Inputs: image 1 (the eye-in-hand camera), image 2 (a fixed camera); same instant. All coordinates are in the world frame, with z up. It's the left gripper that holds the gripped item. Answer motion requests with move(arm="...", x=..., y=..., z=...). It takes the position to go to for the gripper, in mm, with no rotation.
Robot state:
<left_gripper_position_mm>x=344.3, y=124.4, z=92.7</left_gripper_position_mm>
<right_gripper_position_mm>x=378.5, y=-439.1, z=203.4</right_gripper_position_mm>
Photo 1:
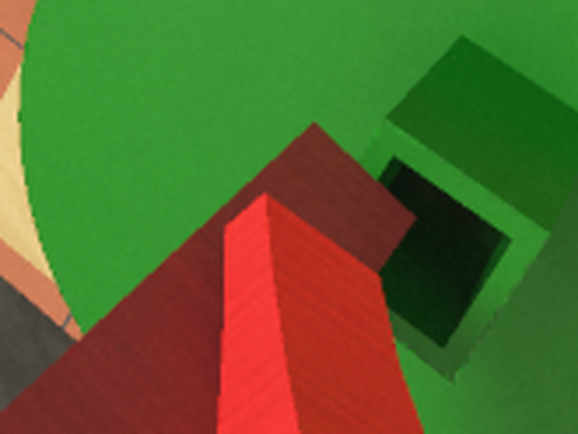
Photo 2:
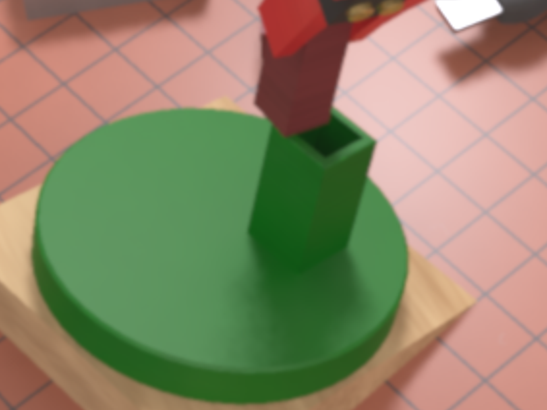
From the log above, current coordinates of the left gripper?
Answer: x=344.3, y=124.4, z=92.7
